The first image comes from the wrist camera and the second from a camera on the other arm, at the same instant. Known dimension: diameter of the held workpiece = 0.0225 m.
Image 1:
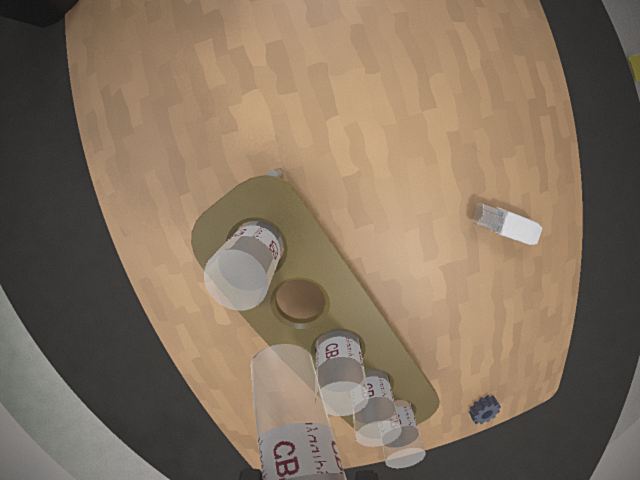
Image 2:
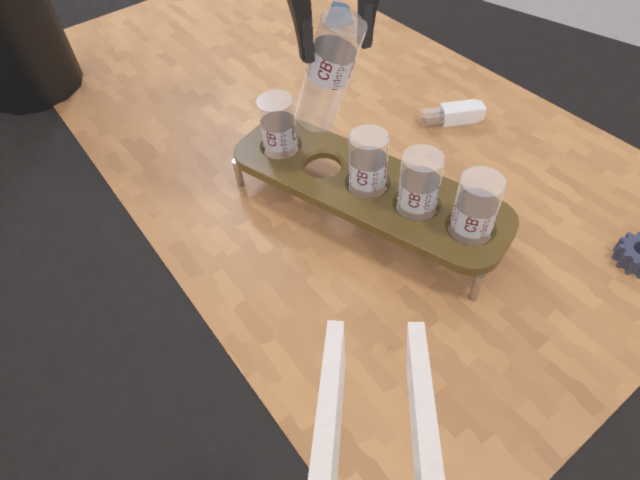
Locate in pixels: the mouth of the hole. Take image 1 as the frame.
(299,304)
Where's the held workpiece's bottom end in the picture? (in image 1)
(281,362)
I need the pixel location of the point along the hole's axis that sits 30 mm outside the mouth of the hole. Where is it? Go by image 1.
(294,342)
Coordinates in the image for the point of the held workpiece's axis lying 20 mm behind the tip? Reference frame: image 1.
(289,408)
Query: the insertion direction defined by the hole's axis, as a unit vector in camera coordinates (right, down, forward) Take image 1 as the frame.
[0.00, -0.29, 0.96]
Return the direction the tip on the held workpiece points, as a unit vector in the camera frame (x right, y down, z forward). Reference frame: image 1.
[-0.22, -0.47, 0.85]
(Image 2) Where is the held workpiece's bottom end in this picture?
(314,119)
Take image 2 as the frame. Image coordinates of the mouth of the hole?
(322,162)
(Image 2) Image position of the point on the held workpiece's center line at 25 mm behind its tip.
(324,84)
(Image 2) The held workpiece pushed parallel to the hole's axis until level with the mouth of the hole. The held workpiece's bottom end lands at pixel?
(317,168)
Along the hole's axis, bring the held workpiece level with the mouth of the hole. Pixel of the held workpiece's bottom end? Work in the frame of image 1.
(290,311)
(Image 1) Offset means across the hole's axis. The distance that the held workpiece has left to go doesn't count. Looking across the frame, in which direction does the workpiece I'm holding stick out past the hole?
To the left.
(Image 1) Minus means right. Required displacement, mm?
-3.9 mm
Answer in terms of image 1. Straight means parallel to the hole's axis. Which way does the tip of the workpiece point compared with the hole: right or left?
Left
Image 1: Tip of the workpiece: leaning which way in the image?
Left
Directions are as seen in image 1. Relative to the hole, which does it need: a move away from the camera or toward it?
toward
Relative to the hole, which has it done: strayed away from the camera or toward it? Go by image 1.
away
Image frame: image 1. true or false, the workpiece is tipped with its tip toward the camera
true
